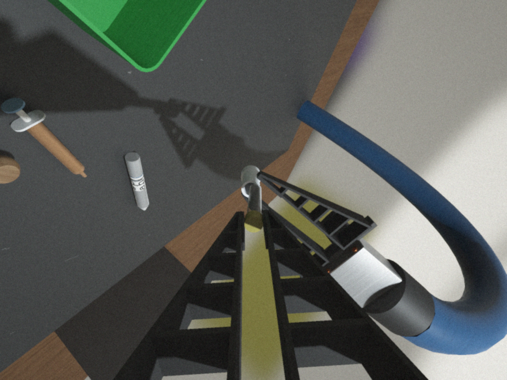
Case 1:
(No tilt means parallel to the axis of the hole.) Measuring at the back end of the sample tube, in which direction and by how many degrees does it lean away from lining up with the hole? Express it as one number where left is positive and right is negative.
+2°
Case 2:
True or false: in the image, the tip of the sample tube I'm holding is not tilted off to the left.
True
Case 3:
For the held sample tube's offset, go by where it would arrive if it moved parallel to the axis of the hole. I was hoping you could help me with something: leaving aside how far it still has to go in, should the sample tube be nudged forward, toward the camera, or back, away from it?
back
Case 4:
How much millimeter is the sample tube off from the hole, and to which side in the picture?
3.7 mm to the right
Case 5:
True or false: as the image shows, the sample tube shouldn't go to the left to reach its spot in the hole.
False
